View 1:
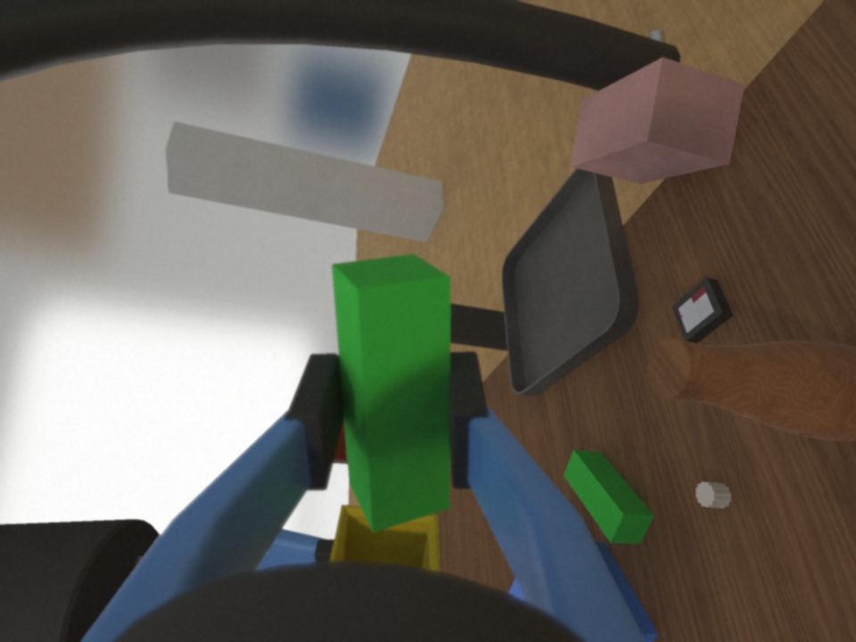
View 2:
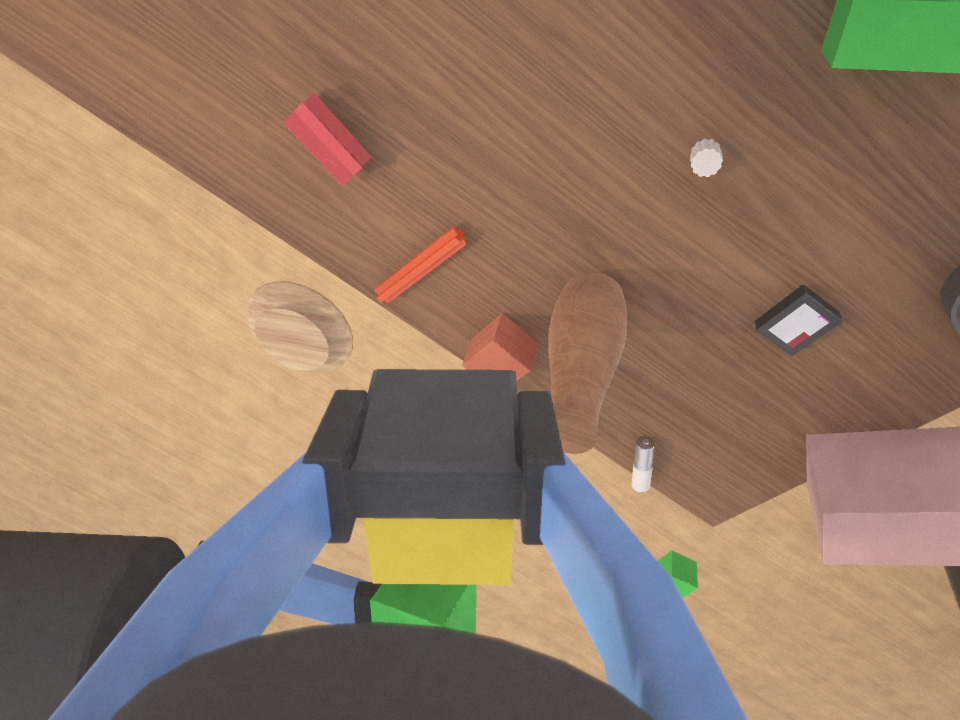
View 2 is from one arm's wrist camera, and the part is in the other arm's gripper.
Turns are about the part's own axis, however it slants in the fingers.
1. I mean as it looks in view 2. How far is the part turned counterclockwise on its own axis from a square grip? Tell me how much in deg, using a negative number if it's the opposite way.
-23
